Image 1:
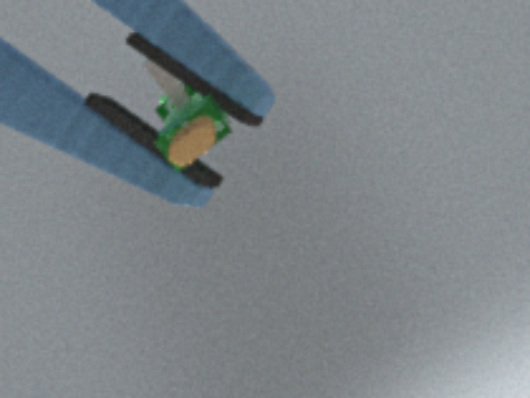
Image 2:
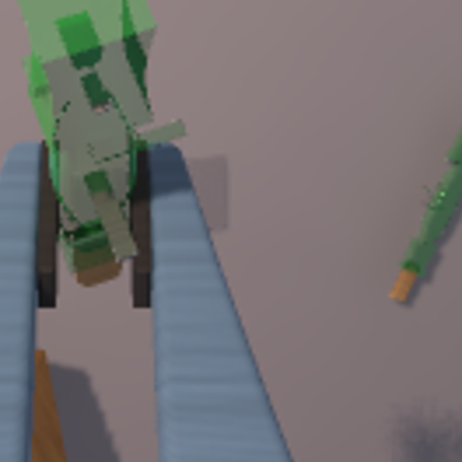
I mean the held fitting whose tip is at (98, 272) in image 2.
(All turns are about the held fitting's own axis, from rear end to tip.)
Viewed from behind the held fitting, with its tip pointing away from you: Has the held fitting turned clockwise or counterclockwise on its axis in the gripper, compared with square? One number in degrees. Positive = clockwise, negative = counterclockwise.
-19.7
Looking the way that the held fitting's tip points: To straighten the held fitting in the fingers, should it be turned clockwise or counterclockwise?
Clockwise
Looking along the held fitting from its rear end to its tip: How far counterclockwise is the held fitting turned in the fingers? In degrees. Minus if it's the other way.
19.7
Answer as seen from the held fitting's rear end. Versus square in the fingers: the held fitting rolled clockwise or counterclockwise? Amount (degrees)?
19.7 degrees counterclockwise
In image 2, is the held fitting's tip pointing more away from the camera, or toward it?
Away
